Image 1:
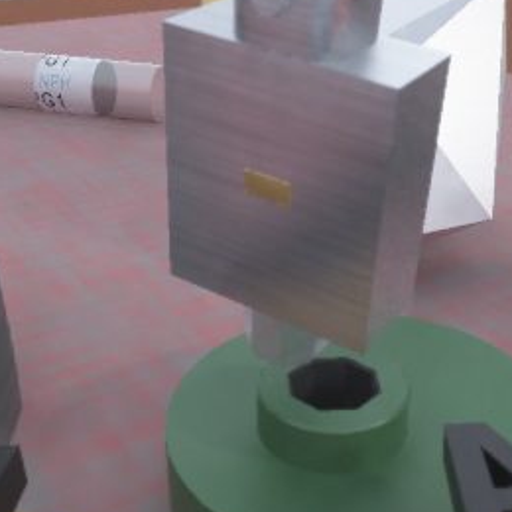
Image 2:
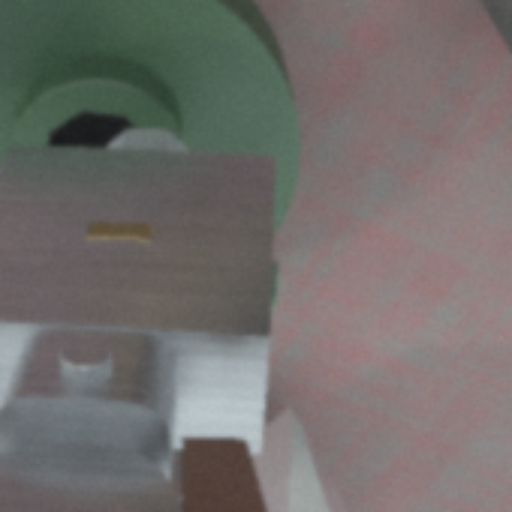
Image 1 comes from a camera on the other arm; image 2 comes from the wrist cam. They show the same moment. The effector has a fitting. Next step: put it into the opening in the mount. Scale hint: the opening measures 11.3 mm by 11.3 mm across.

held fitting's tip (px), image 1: (286, 344)
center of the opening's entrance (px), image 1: (333, 382)
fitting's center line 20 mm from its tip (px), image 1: (295, 214)
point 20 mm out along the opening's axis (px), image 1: (339, 249)
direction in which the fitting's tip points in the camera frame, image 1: [-0.08, 0.82, 0.57]
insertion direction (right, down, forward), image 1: [-0.04, 0.88, 0.48]
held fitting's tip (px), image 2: (149, 163)
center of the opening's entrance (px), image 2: (97, 156)
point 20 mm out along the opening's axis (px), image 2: (88, 252)
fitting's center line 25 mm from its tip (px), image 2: (122, 281)
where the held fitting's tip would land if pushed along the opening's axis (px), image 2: (149, 141)
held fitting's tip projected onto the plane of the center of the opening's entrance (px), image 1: (286, 375)
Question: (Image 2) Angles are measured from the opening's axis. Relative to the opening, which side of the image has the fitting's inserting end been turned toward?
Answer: Right
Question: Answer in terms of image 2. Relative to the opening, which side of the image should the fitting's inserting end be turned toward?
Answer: Left
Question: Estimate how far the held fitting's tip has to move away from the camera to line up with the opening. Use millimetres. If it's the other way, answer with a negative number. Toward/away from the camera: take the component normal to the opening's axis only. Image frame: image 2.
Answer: +2.4
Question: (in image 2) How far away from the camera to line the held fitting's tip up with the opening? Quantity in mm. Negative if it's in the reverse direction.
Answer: +2.4
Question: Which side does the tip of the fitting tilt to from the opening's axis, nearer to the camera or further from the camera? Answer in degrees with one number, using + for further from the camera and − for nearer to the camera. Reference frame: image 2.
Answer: +3.4
